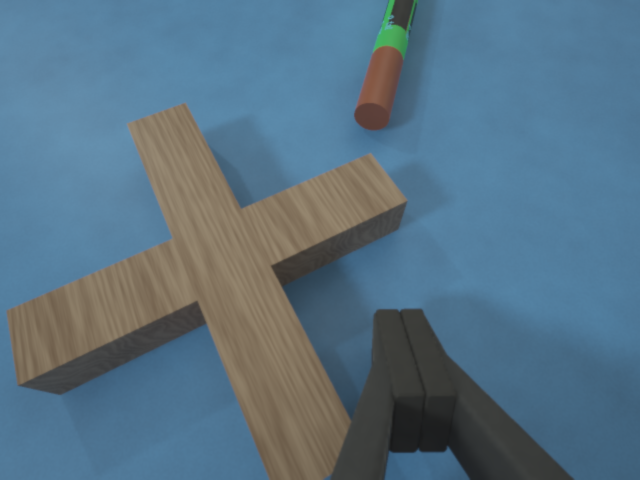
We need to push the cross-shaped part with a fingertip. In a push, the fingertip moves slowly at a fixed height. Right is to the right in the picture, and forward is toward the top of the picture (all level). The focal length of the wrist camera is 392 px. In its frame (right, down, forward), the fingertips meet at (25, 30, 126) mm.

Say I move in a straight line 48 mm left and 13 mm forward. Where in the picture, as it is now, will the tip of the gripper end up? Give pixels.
(250, 297)

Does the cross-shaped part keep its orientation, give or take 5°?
No
